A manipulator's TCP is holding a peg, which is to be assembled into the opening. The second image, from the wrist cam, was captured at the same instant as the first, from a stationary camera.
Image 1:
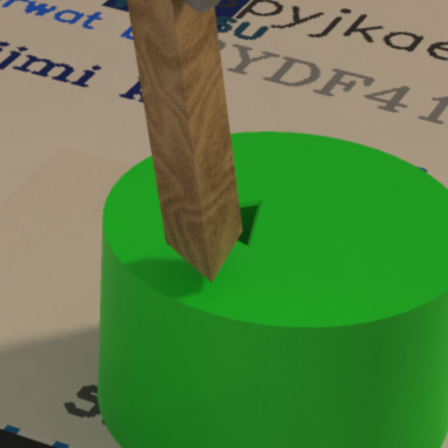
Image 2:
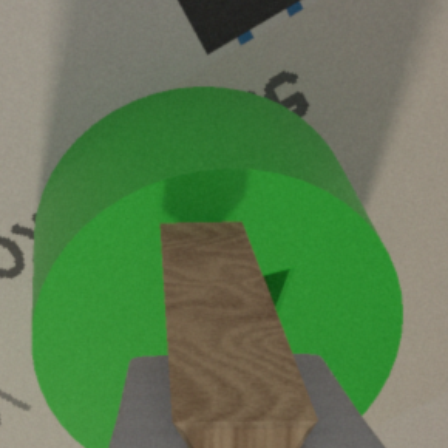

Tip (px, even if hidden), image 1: (206, 254)
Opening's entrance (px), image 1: (230, 219)
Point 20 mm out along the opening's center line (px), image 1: (237, 112)
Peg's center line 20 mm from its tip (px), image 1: (193, 159)
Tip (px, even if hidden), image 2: (200, 244)
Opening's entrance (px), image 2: (254, 301)
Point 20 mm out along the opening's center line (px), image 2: (276, 371)
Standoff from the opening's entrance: 2.1 mm
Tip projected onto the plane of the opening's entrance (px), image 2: (199, 238)
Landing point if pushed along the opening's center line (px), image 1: (206, 265)
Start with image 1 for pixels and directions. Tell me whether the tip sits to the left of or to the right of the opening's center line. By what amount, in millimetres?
3.3 mm left
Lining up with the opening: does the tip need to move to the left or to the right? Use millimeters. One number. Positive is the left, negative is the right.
-3.3
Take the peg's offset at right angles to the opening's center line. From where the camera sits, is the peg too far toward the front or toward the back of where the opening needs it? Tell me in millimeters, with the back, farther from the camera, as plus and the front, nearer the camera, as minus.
-14.3 mm
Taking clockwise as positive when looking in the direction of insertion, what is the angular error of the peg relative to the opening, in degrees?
15°
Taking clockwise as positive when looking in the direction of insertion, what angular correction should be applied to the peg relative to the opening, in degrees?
-15°
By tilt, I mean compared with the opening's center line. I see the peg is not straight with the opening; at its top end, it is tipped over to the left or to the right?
It is tipped to the left.
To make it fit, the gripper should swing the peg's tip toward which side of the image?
Left
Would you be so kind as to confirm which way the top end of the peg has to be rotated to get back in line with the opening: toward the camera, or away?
Away
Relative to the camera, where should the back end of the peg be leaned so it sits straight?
Away from the camera
